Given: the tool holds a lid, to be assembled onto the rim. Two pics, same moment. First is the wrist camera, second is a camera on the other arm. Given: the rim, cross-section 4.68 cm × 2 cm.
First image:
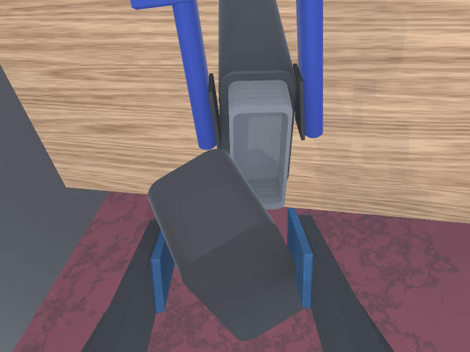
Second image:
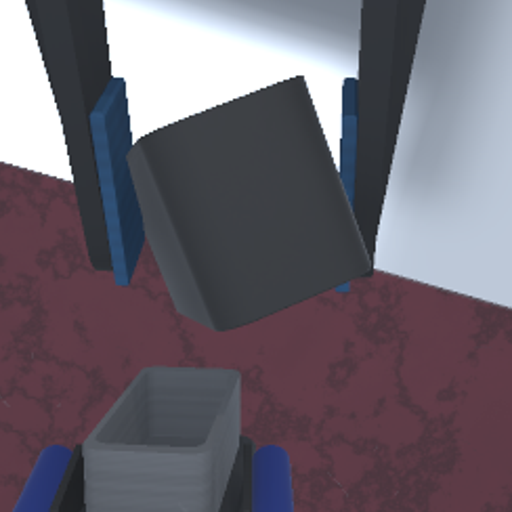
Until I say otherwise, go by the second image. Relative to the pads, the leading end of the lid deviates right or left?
right
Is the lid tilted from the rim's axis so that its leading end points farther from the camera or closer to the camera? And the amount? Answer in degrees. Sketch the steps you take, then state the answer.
If it were straight, the lid would be seen about 79° from end-on
It's seen about 83° from end-on
Its tail end leans 83 - 79 = 4° farther from the camera, so its leading end points closer to the camera
Answer: closer, 4°
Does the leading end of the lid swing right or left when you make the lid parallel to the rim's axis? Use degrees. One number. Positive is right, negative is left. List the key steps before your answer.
Leading end at (262, 292)
20 mm back along its center line: (220, 184)
If it were straight, that would be at (264, 176)
The difference has a component of 43.5 px left
At about 5.87 px/mm, that's 43.5 / 5.87 = 7.4 mm
Its tail end leans asin(7.4 / 20) = 22° that way, so its leading end points right
Answer: -22
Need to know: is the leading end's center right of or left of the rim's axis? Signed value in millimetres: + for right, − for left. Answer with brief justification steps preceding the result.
Leading end at (262, 292), rim at (171, 403)
Gap along the axis ≈ 19.5 mm
Pushed straight on, it lands at (260, 398)
Its miss has a component of 89.2 px right
Scale that way ≈ 5.57 px/mm
Offset = 89.2 / 5.57 = 16.0 mm
Answer: 16.0
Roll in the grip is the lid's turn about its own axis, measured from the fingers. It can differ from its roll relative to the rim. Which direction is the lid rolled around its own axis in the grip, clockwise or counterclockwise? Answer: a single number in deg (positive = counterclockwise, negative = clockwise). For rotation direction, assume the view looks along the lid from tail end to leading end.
19
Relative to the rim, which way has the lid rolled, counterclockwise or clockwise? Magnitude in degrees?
counterclockwise, 20°
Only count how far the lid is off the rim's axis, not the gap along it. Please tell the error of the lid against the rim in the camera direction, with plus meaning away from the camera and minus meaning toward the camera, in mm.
+3.0 mm
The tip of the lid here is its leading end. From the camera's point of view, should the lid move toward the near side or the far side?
Toward the near side.
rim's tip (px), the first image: (259, 162)
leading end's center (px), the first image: (214, 215)
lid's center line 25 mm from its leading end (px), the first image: (247, 276)
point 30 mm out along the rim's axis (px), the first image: (266, 228)
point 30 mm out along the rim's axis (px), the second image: (169, 234)
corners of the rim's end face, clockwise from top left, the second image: (144, 365), (241, 369), (208, 455), (78, 449)
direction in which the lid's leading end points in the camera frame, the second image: [0.36, 0.91, 0.20]
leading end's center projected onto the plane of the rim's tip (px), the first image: (215, 175)
